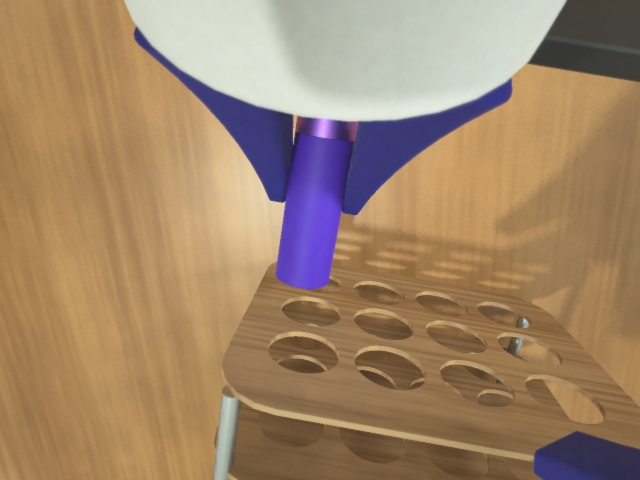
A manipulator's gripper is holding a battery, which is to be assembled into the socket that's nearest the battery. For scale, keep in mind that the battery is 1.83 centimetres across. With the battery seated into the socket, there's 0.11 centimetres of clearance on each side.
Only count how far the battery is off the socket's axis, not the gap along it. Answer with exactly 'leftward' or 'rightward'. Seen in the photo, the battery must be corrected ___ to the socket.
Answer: rightward

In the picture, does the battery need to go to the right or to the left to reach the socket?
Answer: It needs to go to the right.

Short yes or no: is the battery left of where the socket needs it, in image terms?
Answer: Yes

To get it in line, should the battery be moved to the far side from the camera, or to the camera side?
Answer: To the camera side, 3 mm.
